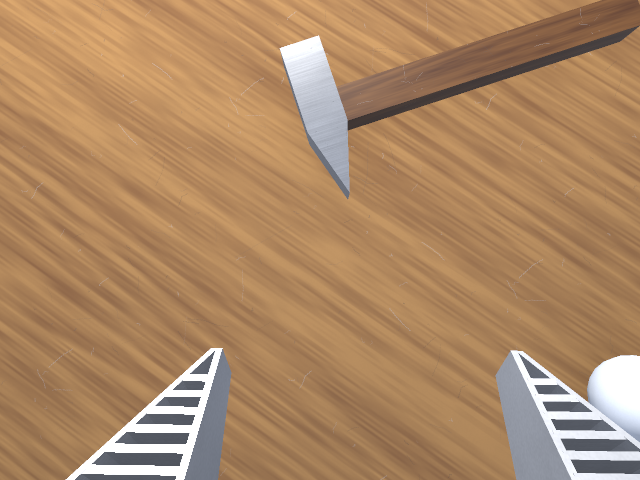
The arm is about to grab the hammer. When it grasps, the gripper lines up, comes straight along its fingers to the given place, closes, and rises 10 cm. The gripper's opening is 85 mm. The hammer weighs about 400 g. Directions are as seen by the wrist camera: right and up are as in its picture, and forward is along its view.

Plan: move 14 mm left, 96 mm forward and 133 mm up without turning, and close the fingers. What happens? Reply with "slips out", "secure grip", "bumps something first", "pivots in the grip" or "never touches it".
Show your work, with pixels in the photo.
Open fingertips: (240, 64) and (397, 63)
Their height above the table: 45 mm
Way in: clear.
Between the pads: nothing. They close 19 mm to the side of it.
Answer: never touches it

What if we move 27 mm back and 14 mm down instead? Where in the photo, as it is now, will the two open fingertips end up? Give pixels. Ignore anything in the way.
(202, 452) and (552, 457)

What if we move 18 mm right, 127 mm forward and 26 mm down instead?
(301, 342) and (439, 344)
